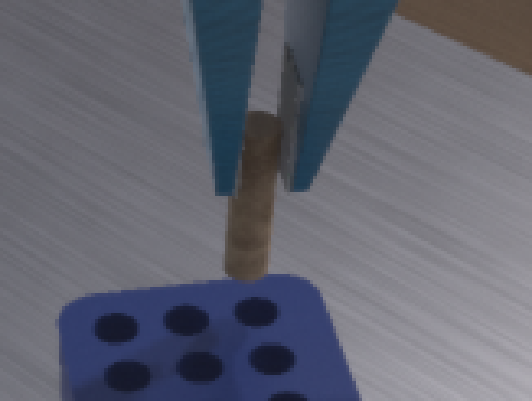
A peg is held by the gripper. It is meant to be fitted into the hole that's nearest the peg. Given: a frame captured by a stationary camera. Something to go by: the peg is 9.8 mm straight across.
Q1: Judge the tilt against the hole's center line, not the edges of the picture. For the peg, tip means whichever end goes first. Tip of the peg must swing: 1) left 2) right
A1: 2
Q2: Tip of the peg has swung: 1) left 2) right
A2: 1
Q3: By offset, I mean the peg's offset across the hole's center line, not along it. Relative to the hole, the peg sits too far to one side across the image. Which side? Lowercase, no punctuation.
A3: left
